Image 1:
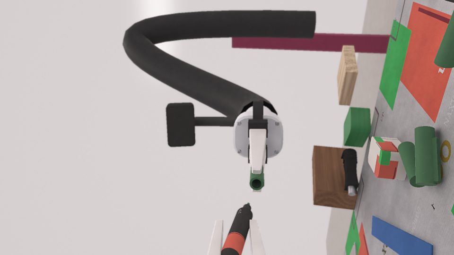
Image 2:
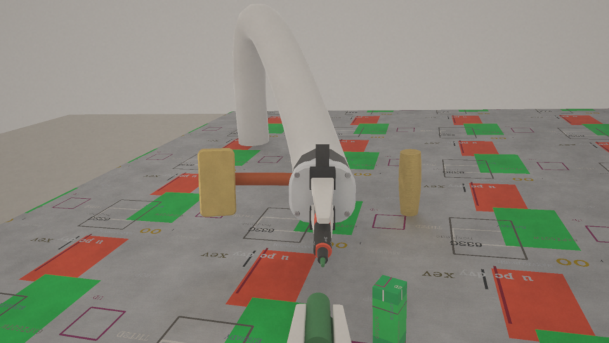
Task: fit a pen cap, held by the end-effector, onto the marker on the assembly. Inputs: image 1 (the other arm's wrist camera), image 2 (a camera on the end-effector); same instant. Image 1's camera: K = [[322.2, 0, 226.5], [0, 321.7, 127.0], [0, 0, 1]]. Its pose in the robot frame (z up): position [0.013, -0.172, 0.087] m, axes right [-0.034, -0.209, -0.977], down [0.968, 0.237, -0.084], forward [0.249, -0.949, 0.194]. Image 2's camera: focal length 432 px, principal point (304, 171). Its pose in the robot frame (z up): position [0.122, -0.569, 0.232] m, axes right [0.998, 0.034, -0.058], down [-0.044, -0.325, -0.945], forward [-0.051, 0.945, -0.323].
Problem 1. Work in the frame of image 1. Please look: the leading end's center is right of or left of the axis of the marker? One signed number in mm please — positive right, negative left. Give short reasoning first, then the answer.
Leading end at (256, 183), marker at (248, 203)
Gap along the axis ≈ 29.1 mm
Pushed straight on, it lands at (250, 201)
Its miss has a component of 1.2 px right
Scale that way ≈ 1.49 px/mm
Offset = 1.2 / 1.49 = 0.8 mm
Final answer: +0.8
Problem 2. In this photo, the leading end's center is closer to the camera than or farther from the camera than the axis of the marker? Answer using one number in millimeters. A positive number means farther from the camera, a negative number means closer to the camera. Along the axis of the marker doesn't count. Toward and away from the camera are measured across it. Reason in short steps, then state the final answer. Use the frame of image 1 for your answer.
Image 1: leading end at (256, 183), marker at (248, 203)
Image 2: leading end at (318, 302), marker at (322, 265)
Let g be the gap along the axis, d the offset away from image 1's camera, and s the offset to the right in image 1
s ≈ 0.8 mm
In image 1 it looks 16.2 mm out along the axis: 0.48 g - 0.88 d = 16.2
In image 2 it looks -2.3 mm across the axis (right is positive): 0.96 d + 0.28 s = -2.3
Solving: g = 28.9 mm, d = -2.6 mm
Final answer: -2.6
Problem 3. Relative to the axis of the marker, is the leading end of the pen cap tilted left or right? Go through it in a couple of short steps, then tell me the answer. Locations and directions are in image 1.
Leading end at (256, 183)
10 mm back along its center line: (256, 178)
If it were straight, that would be at (258, 178)
The difference has a component of 1.5 px left
At about 1.28 px/mm, that's 1.5 / 1.28 = 1.2 mm
Its back end leans asin(1.2 / 10) = 7° that way, so its leading end points right
Final answer: right
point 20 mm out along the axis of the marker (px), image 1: (252, 191)
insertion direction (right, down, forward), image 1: [-0.22, 0.24, -0.95]
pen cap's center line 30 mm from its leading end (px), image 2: (317, 341)
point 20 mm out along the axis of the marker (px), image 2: (323, 288)
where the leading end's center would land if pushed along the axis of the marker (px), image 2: (318, 268)
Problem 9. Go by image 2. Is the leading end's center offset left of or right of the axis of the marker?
left
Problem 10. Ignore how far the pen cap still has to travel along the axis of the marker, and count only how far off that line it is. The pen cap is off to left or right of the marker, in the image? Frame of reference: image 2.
Left
